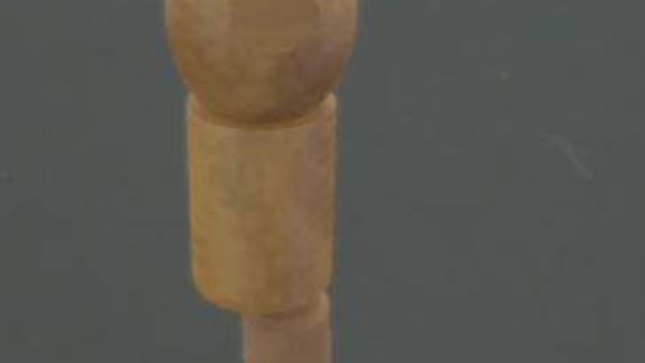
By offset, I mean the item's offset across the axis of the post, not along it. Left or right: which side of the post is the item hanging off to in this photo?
left

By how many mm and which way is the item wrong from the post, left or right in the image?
2.9 mm left

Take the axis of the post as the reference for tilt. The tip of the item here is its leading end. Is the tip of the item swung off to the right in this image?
No.

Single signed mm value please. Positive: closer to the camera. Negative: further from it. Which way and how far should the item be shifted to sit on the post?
-1.4
